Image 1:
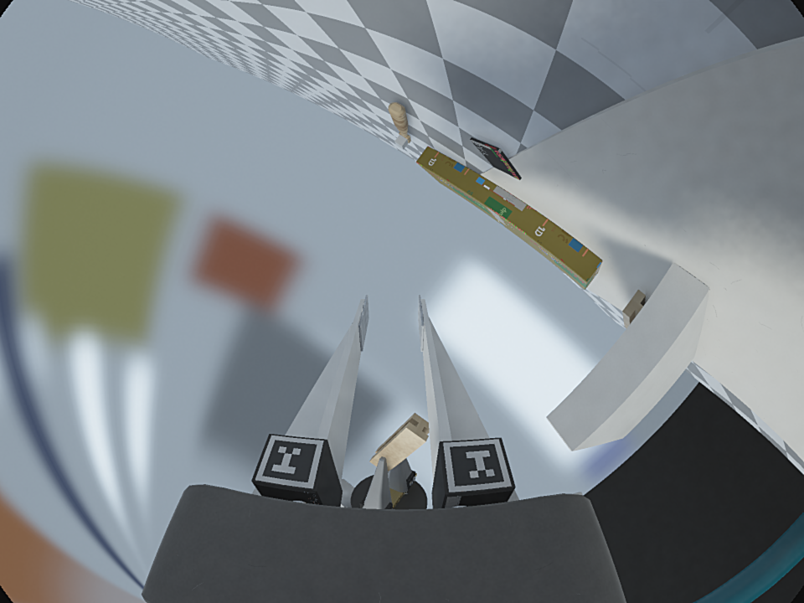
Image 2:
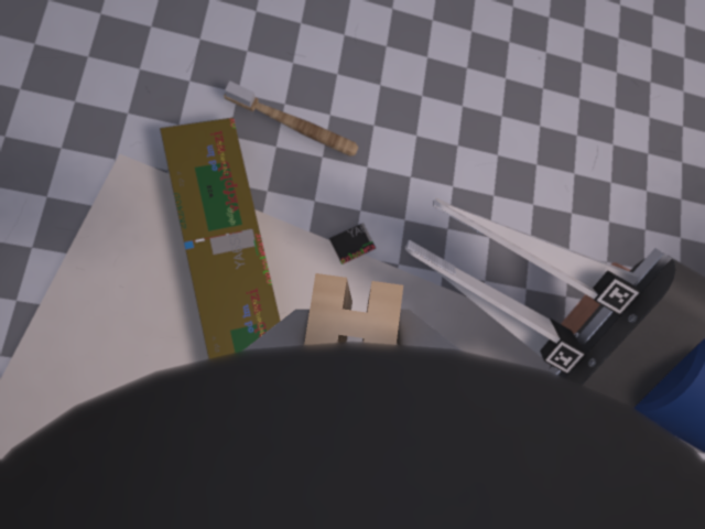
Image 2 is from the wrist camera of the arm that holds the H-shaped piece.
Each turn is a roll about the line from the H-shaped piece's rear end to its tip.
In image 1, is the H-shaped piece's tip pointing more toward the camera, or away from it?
Toward
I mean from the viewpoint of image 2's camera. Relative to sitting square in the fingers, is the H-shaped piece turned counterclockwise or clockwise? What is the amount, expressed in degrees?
Clockwise, 8 degrees
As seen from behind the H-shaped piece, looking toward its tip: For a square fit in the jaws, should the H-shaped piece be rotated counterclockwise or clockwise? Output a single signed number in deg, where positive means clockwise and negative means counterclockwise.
-8
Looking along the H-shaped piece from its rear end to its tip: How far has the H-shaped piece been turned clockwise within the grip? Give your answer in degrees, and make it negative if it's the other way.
8
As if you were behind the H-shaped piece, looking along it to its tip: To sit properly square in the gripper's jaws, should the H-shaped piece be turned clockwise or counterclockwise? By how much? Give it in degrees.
Counterclockwise, 8 degrees
